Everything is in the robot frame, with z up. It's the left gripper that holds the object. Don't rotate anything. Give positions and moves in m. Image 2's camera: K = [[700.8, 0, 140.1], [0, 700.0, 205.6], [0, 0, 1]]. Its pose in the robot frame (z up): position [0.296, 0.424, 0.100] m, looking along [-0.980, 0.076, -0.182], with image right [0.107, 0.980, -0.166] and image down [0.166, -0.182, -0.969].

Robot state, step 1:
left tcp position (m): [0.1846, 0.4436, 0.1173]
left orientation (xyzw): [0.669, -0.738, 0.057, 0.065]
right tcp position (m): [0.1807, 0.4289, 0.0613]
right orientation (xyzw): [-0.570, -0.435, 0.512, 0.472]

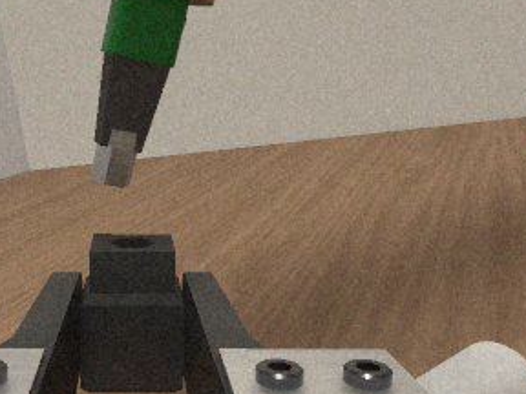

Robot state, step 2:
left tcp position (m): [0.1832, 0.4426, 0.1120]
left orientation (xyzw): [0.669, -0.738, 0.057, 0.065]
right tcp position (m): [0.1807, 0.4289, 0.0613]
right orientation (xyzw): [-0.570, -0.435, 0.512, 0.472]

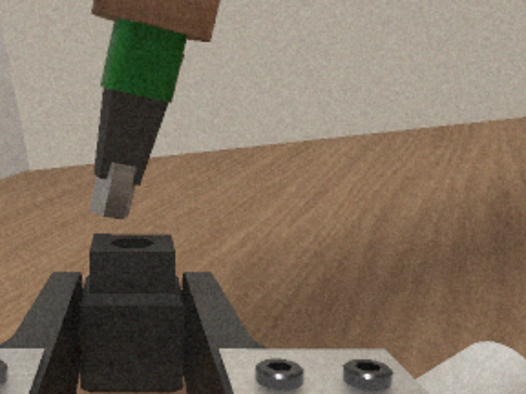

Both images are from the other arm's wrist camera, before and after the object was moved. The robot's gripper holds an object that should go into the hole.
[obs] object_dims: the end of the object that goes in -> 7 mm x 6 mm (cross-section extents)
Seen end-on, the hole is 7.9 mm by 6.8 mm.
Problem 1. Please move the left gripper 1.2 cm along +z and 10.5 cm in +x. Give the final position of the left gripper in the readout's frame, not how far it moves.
[0.2882, 0.4426, 0.1240]
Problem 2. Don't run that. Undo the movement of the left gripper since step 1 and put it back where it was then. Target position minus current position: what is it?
[0.0014, 0.0010, 0.0053]
